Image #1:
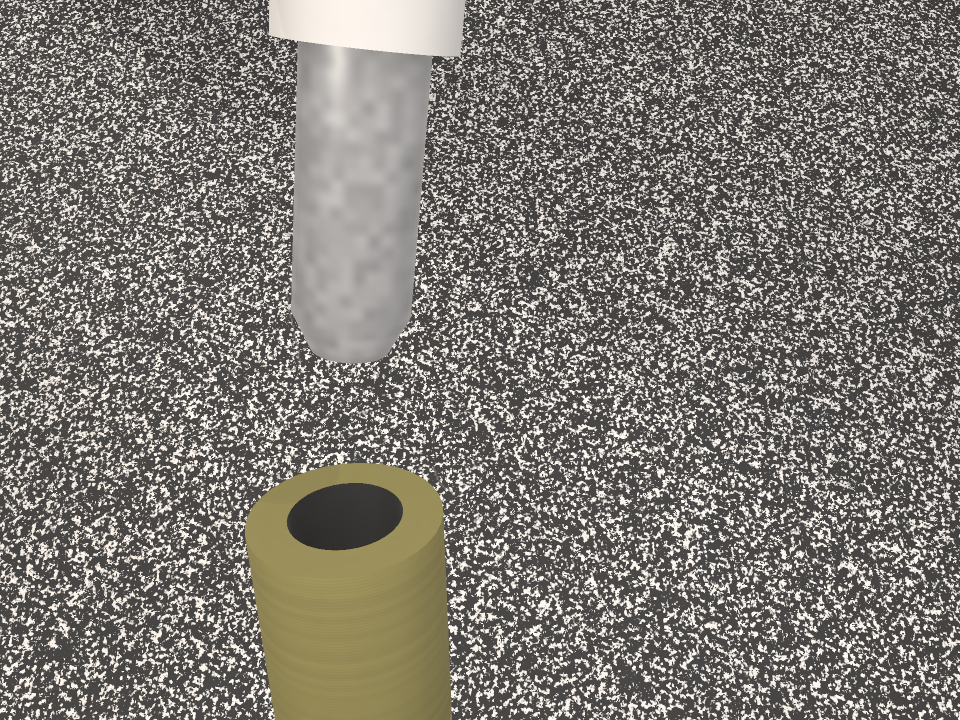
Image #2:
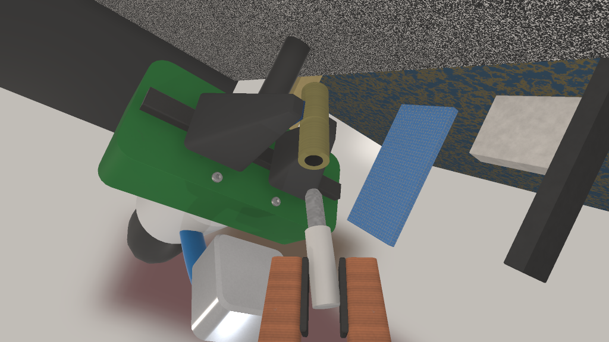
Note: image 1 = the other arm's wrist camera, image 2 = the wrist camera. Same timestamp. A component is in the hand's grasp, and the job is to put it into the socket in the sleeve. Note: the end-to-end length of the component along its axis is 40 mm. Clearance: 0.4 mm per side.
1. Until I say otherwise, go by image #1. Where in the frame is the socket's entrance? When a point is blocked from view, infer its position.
(345, 514)

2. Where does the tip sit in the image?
(349, 348)

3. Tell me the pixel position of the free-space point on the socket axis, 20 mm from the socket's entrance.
(313, 194)

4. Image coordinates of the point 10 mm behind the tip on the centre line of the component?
(359, 160)

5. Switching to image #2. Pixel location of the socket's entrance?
(313, 160)

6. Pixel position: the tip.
(312, 191)

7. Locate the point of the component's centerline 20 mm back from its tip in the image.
(319, 243)

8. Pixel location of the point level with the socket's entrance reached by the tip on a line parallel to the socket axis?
(313, 164)

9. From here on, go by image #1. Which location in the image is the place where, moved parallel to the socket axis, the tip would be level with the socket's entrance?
(366, 533)

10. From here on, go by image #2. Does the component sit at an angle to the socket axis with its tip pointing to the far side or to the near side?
Near side

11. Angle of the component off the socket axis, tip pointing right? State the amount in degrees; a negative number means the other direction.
-7

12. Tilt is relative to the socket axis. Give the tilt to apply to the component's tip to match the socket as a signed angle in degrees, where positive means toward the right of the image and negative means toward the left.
+7°

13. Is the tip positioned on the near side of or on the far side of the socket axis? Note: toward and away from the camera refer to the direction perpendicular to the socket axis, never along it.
Far side

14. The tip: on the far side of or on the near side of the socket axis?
Far side

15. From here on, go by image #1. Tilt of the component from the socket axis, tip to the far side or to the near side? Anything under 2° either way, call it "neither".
neither
